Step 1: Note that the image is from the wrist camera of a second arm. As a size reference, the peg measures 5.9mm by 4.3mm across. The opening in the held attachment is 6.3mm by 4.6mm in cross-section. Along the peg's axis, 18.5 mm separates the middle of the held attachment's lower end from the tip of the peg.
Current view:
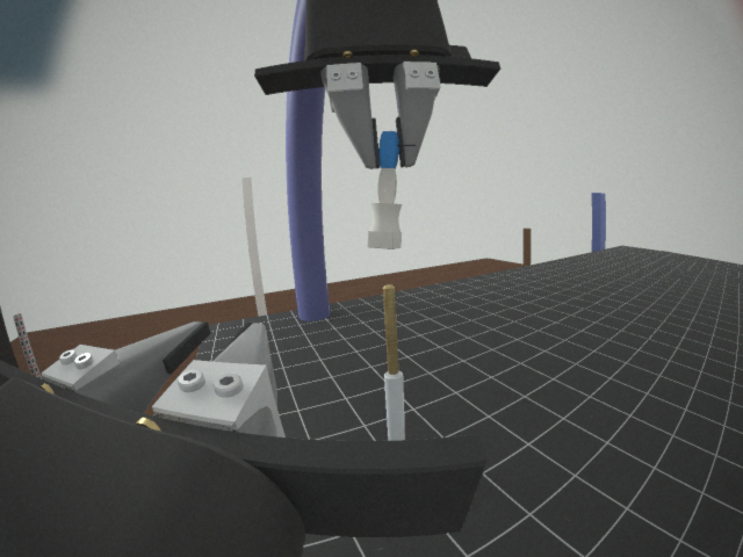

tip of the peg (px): (388, 285)
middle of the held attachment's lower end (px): (384, 247)
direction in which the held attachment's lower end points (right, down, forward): [-0.04, 0.98, 0.21]
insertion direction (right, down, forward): [0.07, 0.97, 0.21]
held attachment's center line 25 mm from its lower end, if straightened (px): (380, 197)
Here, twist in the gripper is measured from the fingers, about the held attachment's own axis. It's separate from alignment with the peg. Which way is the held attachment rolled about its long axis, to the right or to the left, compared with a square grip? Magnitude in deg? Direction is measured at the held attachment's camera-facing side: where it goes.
27 degrees left
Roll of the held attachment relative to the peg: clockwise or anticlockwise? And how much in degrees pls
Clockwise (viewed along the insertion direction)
27 degrees clockwise
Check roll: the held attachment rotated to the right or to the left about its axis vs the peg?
left
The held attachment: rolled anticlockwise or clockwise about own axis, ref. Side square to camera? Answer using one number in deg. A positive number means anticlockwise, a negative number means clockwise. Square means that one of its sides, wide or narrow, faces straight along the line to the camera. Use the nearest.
-22
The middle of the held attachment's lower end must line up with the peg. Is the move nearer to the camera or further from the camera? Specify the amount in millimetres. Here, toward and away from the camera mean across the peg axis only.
Can't tell exactly from this view: somewhere between 6 mm nearer and 5 mm further. I'd look again from closer, or from another side.
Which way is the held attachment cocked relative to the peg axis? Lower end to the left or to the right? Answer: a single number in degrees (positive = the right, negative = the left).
-7
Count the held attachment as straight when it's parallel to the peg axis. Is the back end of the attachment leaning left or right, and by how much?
Right, 7°
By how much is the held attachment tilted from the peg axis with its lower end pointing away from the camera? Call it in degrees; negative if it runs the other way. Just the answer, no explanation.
-1
